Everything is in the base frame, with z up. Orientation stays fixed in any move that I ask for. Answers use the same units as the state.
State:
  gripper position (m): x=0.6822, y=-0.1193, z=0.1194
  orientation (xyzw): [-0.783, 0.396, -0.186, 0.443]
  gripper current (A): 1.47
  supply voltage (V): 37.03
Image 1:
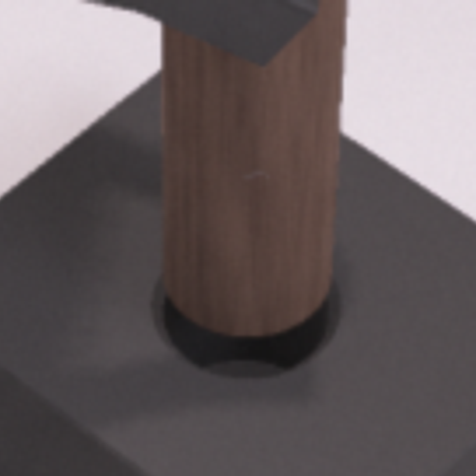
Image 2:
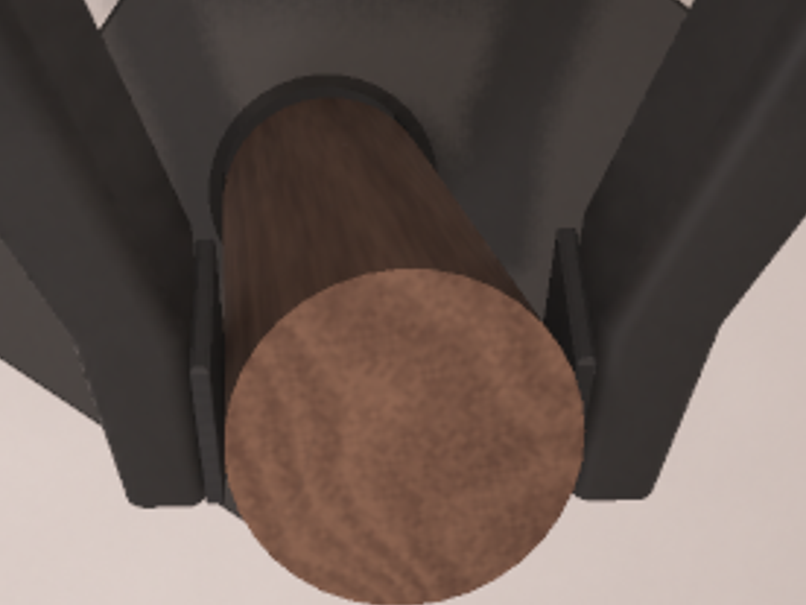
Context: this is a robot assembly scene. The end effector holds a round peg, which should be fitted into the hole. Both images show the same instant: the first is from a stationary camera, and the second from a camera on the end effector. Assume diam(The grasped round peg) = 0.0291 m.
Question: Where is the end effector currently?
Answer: x=0.6822, y=-0.1193, z=0.1194
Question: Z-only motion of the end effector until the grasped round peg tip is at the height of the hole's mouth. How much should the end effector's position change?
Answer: x=0.0000, y=0.0000, z=-0.0087
